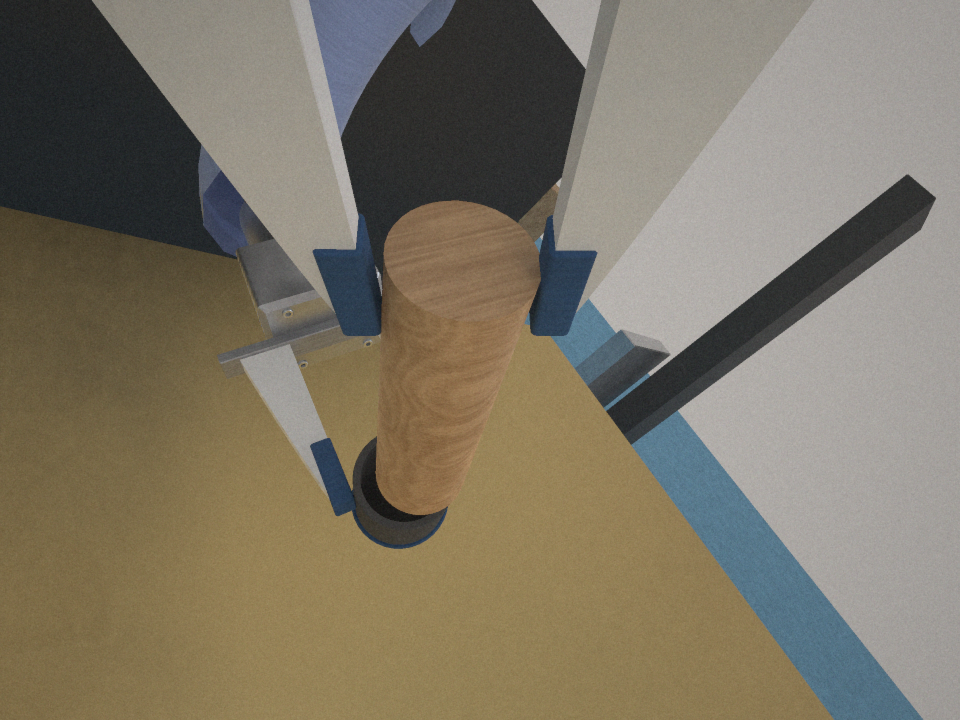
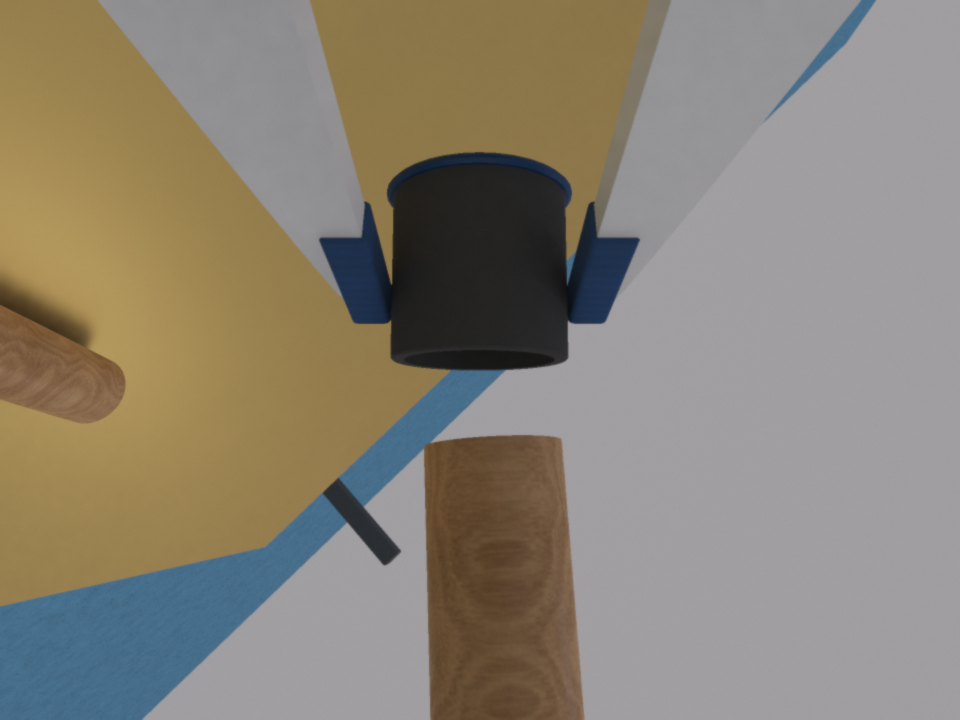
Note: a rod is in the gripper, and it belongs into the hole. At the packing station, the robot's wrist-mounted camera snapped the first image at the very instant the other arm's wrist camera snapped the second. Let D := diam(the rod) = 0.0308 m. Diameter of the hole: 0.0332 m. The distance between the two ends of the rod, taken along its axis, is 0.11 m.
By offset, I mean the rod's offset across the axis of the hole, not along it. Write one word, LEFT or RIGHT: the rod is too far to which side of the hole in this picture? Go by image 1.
RIGHT

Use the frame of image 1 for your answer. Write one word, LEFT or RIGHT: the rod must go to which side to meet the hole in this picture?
LEFT

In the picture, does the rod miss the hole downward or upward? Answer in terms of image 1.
It misses downward in the picture.

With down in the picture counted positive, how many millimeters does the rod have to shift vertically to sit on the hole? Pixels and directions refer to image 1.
-2.4 mm

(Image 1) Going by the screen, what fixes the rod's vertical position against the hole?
Bring it higher

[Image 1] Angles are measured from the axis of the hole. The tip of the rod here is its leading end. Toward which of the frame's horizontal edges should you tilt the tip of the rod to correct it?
Toward the top edge

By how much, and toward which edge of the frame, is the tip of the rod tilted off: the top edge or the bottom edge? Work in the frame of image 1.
7° toward the bottom edge

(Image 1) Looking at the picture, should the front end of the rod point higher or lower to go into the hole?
higher
